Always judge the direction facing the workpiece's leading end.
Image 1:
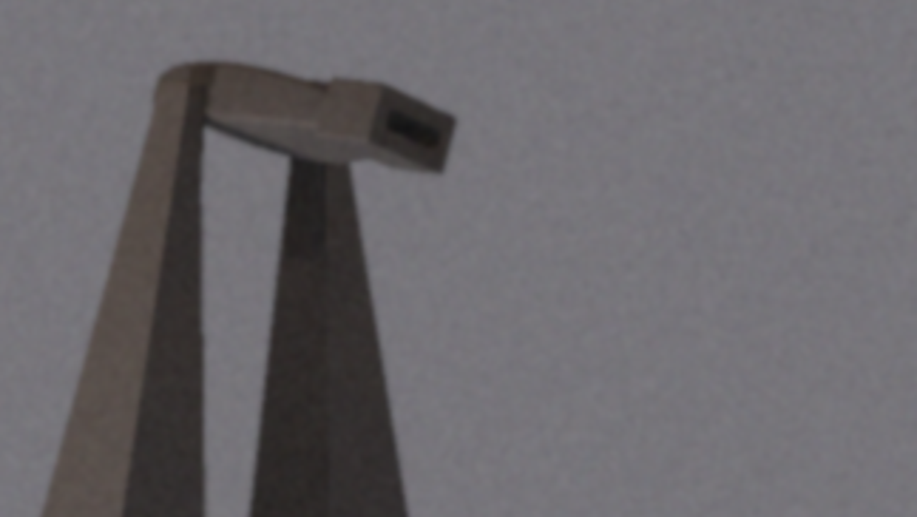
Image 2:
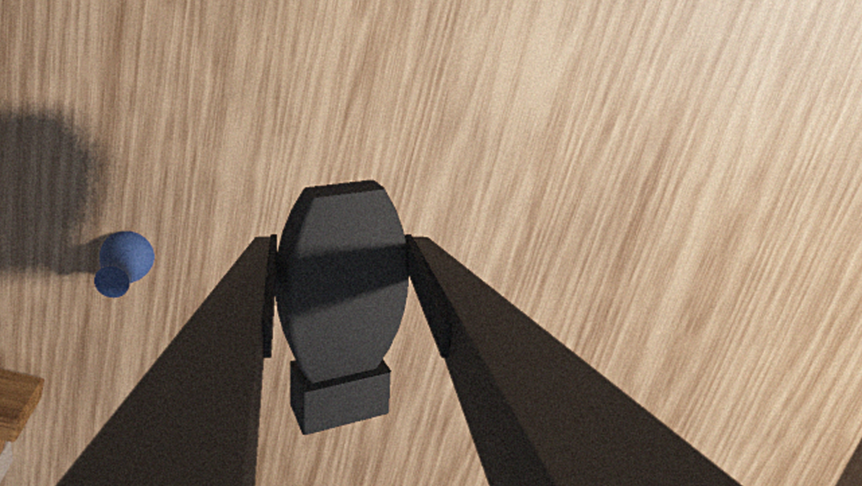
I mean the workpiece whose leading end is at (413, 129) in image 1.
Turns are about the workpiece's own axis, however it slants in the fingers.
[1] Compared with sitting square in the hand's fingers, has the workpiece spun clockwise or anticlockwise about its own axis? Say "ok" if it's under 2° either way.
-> Clockwise
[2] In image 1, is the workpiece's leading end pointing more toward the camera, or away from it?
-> Toward
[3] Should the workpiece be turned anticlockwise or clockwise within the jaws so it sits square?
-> Anticlockwise
